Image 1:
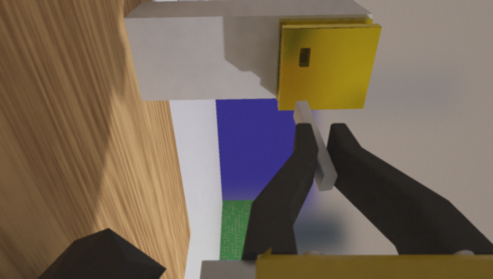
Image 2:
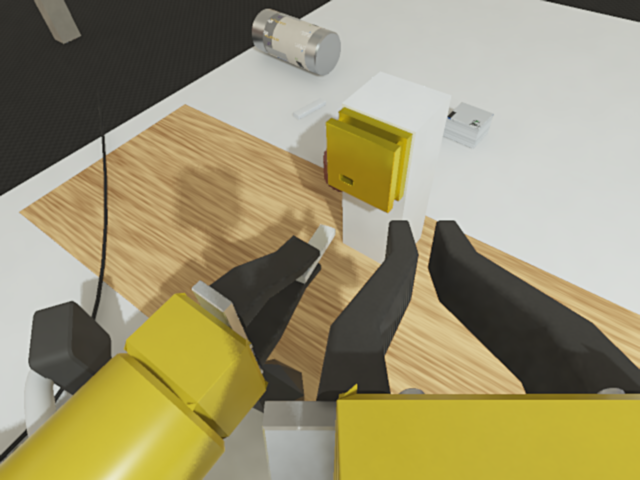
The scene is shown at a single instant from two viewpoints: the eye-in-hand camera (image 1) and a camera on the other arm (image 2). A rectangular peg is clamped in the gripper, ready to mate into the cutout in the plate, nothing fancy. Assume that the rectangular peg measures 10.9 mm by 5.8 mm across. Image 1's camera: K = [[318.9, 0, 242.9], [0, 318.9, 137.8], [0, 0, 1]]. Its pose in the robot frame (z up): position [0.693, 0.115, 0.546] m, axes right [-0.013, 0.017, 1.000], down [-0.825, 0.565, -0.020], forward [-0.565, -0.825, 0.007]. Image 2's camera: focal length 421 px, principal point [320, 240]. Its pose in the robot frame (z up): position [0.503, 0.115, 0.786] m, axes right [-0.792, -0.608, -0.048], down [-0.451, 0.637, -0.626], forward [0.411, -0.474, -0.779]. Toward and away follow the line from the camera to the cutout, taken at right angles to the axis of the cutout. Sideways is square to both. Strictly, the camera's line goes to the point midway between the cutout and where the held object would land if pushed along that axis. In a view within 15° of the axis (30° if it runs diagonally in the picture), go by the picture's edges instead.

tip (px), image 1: [300, 109]
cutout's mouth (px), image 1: [304, 57]
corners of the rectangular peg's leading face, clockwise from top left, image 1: [295, 101], [307, 100], [304, 116], [292, 117]
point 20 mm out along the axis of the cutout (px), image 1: [311, 71]
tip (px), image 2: [327, 229]
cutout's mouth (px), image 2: [346, 179]
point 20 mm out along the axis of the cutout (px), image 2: [329, 196]
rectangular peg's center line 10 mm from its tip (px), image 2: [321, 239]
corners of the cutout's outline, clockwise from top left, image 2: [339, 173], [353, 179], [353, 186], [339, 180]
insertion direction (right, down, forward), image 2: [0.61, -0.64, 0.47]
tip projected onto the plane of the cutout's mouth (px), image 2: [360, 195]
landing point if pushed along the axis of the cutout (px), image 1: [289, 77]
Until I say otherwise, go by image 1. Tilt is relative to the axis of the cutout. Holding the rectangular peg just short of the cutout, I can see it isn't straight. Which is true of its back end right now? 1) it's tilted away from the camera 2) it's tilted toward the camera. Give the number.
1
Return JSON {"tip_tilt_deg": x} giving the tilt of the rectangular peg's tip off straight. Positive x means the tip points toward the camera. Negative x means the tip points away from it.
{"tip_tilt_deg": 14}
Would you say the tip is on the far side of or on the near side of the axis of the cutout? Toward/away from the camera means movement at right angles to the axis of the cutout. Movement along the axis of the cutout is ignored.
far side
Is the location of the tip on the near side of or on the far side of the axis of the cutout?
far side
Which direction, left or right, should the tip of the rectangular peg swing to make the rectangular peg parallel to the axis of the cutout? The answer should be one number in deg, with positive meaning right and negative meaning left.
0
